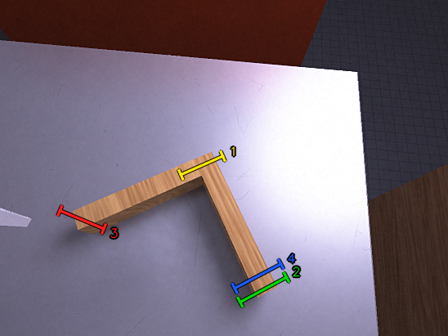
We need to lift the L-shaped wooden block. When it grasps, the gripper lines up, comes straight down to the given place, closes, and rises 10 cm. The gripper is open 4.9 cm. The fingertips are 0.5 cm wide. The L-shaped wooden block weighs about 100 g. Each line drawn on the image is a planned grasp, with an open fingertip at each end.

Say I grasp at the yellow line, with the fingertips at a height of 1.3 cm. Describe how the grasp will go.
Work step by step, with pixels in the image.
Open fingertips: (180, 174) and (222, 156)
Way in: a finger hits the L-shaped wooden block at (177, 171).
Answer: A finger hits the L-shaped wooden block on the way in.
